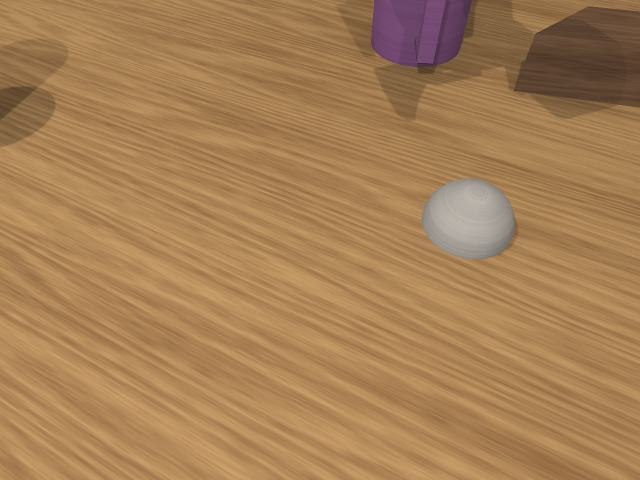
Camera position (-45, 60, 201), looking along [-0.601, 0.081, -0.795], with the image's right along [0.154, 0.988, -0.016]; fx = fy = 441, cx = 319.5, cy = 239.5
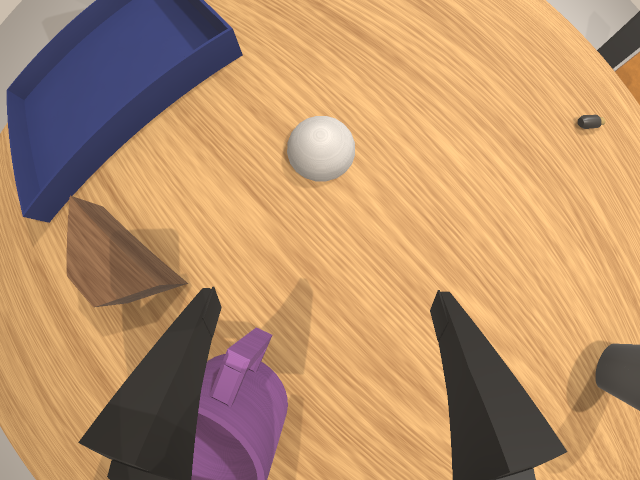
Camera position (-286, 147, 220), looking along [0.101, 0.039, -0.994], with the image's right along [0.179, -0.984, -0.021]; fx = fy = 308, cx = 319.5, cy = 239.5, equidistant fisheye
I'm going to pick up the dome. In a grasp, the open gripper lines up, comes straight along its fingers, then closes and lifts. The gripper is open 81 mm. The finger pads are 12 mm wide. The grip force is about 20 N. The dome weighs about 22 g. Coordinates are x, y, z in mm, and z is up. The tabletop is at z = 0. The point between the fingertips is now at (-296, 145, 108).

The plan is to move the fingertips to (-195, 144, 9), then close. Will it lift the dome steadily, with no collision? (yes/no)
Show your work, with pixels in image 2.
Open fingertips: (295, 149) and (404, 151)
Their height above the table: 9 mm
Way in: a finger hits the dome at (294, 154).
Answer: no
